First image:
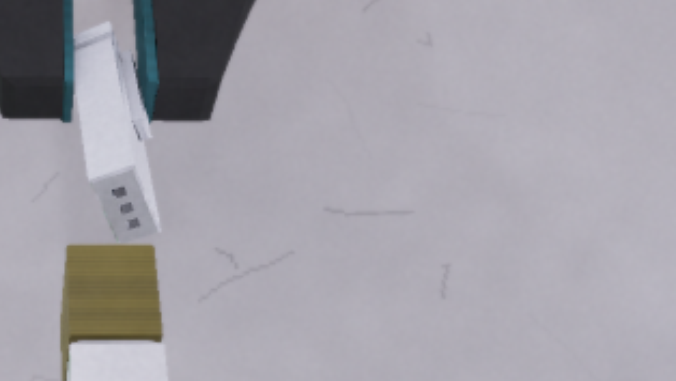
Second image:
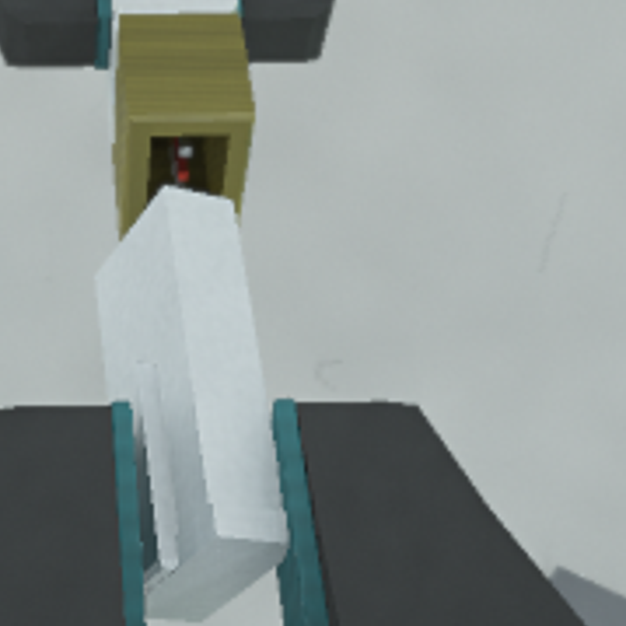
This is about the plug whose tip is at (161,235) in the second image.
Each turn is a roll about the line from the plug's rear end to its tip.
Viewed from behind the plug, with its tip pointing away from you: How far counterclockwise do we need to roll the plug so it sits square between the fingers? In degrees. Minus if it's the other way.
23

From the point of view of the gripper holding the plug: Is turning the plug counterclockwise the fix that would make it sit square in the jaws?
yes

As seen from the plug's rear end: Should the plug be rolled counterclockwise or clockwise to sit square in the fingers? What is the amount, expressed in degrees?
counterclockwise, 23 degrees
